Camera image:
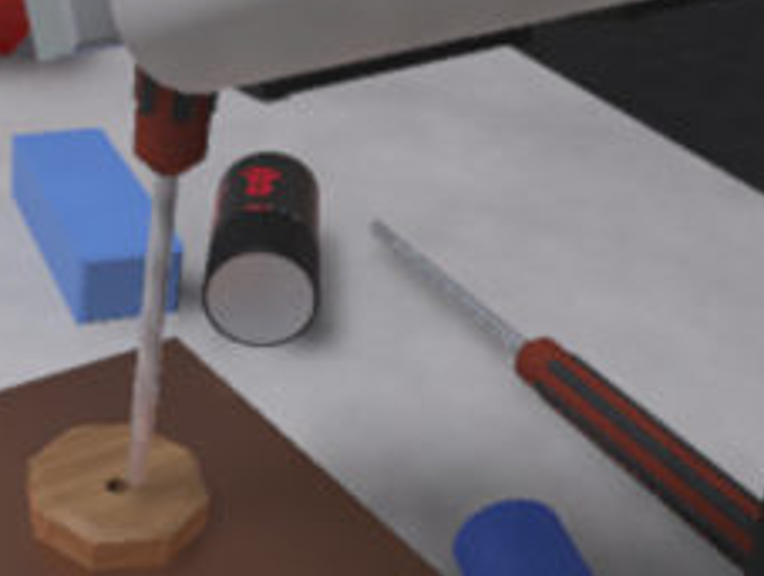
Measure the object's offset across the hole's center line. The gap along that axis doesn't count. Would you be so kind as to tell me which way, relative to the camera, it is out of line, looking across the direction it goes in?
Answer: Toward the camera
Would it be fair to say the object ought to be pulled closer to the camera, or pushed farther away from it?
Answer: pushed
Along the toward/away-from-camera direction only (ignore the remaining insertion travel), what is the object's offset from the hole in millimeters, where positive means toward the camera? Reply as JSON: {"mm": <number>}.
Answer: {"mm": 2}
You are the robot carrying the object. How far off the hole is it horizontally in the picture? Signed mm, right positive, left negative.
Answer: +3 mm
